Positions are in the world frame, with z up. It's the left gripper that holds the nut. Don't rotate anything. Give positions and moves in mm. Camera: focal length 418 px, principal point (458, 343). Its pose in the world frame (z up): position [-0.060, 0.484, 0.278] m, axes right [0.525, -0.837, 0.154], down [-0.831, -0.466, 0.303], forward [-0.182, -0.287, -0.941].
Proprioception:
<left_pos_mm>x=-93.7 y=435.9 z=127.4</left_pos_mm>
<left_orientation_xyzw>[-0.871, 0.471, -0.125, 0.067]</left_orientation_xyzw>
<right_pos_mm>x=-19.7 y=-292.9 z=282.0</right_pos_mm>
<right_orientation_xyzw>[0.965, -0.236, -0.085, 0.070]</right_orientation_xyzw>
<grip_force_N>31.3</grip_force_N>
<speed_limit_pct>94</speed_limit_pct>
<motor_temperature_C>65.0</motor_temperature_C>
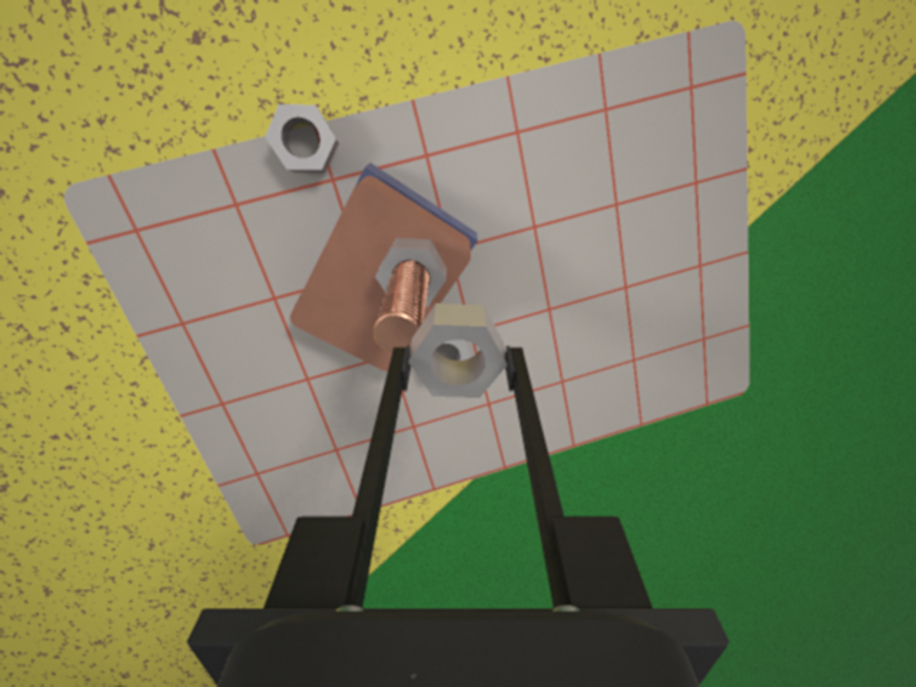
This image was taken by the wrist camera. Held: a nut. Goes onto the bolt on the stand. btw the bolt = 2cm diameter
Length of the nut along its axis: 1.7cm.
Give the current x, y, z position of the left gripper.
x=-93.7 y=435.9 z=127.4
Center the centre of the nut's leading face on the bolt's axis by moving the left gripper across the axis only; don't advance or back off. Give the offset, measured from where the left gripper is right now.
x=-11.8 y=21.6 z=-3.4
